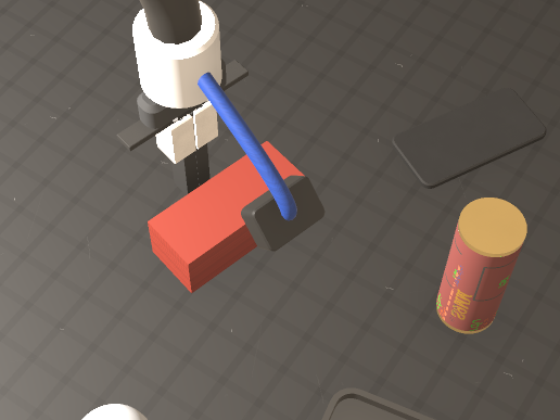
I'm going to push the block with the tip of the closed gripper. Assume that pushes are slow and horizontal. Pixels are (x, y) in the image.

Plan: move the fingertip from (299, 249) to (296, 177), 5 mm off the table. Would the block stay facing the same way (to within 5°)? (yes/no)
no
